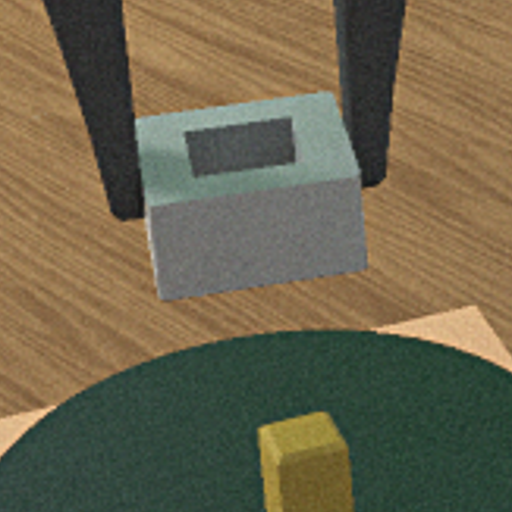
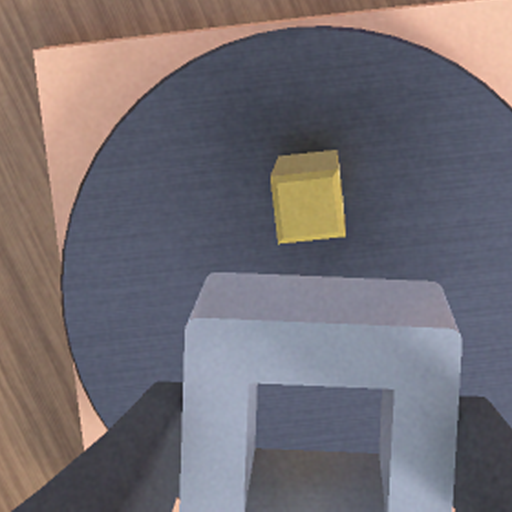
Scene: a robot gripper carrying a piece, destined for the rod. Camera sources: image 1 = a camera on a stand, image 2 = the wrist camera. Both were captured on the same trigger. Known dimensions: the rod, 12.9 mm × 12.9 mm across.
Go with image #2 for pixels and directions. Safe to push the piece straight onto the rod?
No. Swing the piece's back end 2 degrees closer to the camera, pivoting on its leading end. Twist it 9 degrees counterclockwise, as seen from its back end. Move the piece 4.2 mm left and 22.6 mm closer to the camera. Then slide it straight on.
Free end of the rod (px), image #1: x=302, y=432
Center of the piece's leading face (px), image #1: x=253, y=239
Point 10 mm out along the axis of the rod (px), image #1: x=297, y=385
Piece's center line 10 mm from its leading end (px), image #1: x=248, y=190
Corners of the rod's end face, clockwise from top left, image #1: x=265, y=425, x=322, y=411, x=339, y=440, x=282, y=455
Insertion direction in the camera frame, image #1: [0.01, 0.91, 0.42]
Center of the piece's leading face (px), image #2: x=319, y=390
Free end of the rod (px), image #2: x=307, y=207
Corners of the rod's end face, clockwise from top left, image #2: x=276, y=183, x=332, y=177, x=338, y=232, x=283, y=238
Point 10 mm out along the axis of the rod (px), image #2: x=306, y=220
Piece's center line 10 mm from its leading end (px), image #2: x=318, y=423
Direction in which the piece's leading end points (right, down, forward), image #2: [0.00, -0.08, 1.00]
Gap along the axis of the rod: 27.8 mm
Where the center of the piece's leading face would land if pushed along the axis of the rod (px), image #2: x=321, y=328
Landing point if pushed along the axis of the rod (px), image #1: x=266, y=369

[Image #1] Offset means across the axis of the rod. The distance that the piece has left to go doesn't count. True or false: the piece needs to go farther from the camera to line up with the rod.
False

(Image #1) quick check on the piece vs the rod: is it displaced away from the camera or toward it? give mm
away from the camera, 22.4 mm
